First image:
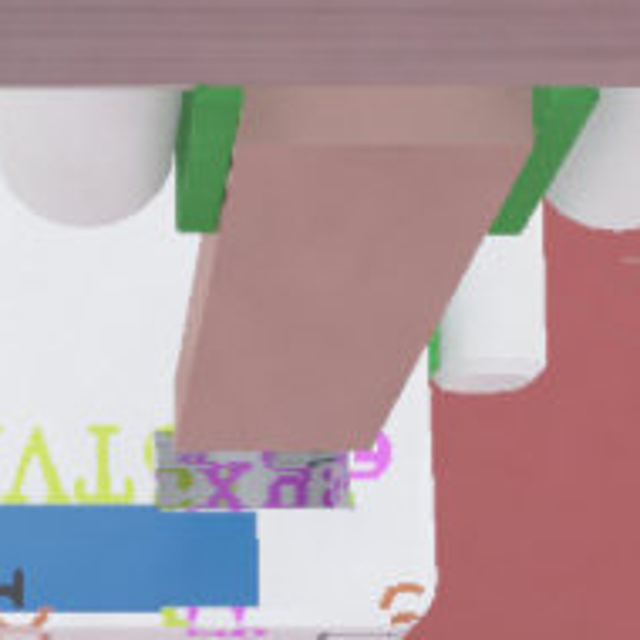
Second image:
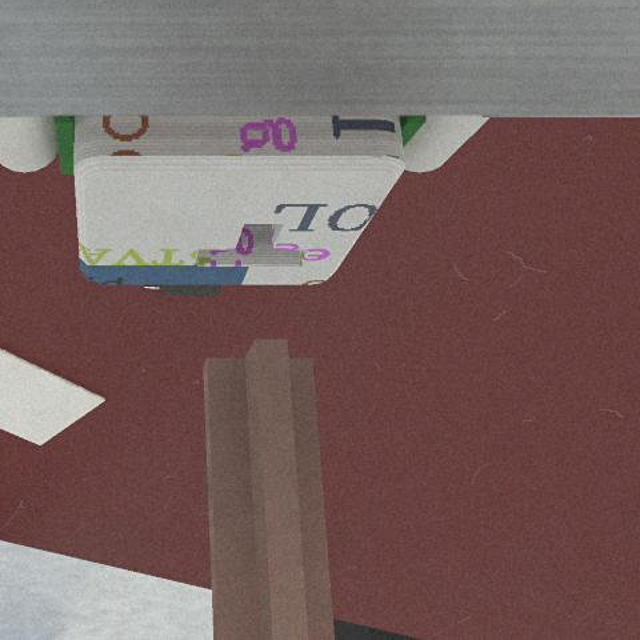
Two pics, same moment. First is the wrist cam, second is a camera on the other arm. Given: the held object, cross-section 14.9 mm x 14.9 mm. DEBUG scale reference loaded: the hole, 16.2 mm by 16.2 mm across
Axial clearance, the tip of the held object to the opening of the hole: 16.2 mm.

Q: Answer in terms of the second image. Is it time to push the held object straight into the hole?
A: Yes. It's lined up and straight, so slide it straight in.
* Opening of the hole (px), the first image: [252, 413]
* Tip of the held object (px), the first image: [270, 357]
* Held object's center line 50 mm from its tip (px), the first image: [352, 98]
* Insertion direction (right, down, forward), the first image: [-0.02, 0.23, 0.97]
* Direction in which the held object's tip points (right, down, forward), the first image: [-0.02, 0.23, 0.97]
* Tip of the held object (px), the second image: [262, 354]
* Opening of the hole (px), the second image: [255, 246]
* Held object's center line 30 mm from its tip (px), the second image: [275, 580]
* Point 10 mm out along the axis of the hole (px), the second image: [259, 312]
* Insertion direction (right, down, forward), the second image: [0.00, -0.94, 0.34]
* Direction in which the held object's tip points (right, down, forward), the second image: [0.00, -0.94, 0.34]
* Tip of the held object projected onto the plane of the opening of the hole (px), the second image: [255, 246]
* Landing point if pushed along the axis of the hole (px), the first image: [252, 413]

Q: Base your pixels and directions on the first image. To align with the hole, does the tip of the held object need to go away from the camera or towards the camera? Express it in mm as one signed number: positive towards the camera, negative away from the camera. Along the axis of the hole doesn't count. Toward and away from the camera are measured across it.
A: 0.0
